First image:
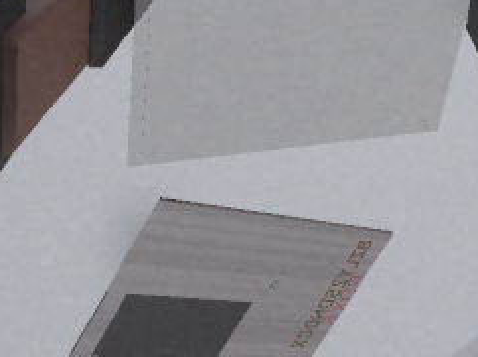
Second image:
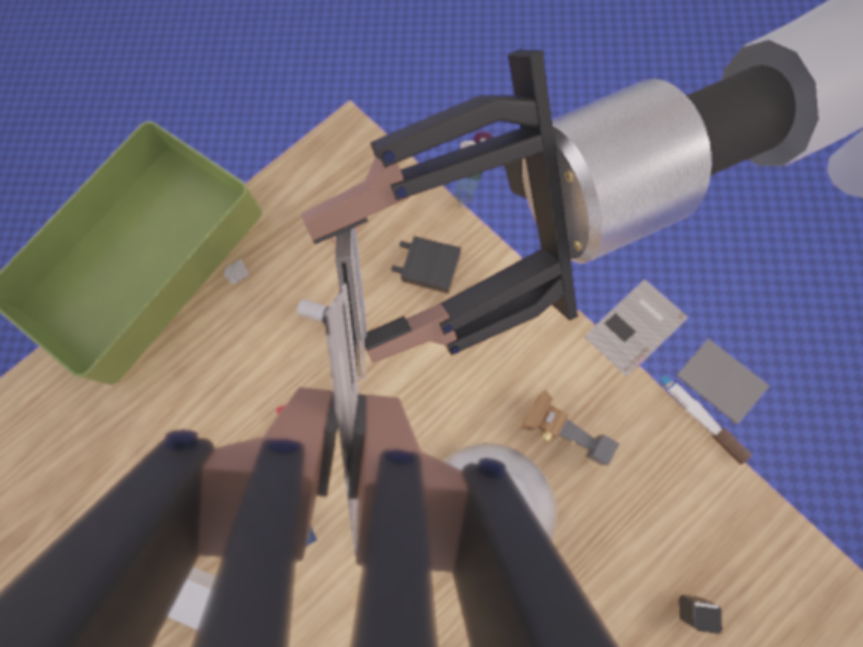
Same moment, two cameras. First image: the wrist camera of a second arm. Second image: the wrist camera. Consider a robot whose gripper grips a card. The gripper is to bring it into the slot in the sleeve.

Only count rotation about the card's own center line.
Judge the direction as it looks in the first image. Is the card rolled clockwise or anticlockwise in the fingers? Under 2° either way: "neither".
Clockwise
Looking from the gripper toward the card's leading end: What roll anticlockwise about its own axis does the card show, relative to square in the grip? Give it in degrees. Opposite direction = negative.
+13
